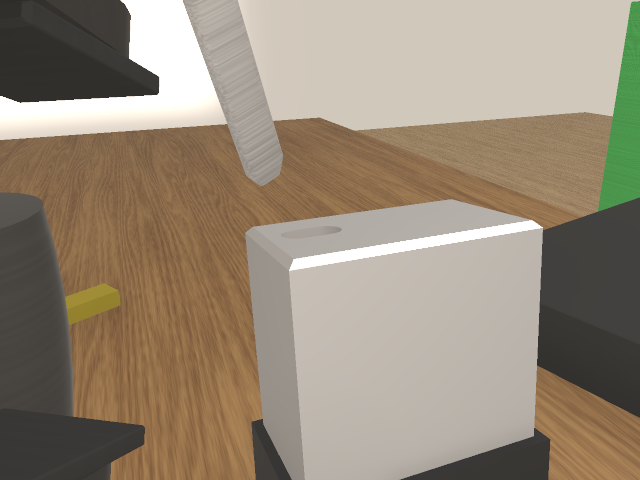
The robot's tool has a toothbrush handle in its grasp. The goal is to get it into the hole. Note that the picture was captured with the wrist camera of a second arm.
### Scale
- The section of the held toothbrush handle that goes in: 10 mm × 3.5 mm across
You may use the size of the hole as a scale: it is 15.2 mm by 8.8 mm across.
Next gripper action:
Swing the toothbrush handle's rear end 10° to the right and 31° further from the camera, pivoting on its leading end. Twist it 15° clockwise, as seen from its rear end. Move the toothbrush handle 9.1 mm to the right and 2.9 mm further from the camera. Then slide it straight in.
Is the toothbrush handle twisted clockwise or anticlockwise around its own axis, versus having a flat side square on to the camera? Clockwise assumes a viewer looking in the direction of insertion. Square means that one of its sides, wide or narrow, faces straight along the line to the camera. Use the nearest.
anticlockwise
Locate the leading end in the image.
(269, 178)
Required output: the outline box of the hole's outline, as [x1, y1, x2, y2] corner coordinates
[281, 226, 341, 238]
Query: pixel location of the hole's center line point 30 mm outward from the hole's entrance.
(303, 105)
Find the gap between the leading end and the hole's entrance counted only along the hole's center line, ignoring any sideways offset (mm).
14.2
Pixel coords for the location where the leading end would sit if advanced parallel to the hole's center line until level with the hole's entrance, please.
(273, 237)
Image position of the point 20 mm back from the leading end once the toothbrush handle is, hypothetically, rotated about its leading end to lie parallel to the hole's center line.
(261, 89)
